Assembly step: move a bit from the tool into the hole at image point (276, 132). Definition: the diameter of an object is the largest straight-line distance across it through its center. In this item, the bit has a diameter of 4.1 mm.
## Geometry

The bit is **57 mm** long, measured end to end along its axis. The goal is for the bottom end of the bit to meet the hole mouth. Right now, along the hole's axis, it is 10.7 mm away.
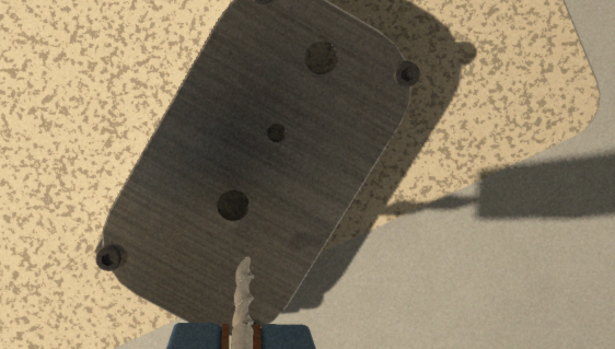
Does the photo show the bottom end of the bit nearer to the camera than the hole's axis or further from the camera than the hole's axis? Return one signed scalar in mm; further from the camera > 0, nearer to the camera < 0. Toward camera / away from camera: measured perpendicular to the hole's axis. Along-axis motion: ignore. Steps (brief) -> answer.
Leading end at (245, 264), hole at (276, 132)
Gap along the axis ≈ 10.7 mm
Pushed straight in, it lands at (243, 247)
Its miss has a component of 105.6 px further from the camera
Scale that way ≈ 4.02 px/mm
Offset = 105.6 / 4.02 = 26.3 mm
Answer: +26.3

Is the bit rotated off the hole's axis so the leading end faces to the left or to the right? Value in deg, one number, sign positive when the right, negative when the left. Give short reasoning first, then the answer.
Leading end at (245, 264)
30 mm back along its center line: (242, 329)
If it were straight, that would be at (251, 326)
The difference has a component of 9.4 px to the left
At about 5.25 px/mm, that's 9.4 / 5.25 = 1.8 mm
Its tail end leans asin(1.8 / 30) = 3° that way, so its leading end points to the right
Answer: +3
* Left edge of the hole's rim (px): (267, 134)
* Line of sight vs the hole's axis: 14°
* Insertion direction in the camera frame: [-0.01, -0.16, 0.99]
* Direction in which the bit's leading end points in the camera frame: [0.05, -0.18, 0.98]
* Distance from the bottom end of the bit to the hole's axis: 29.4 mm
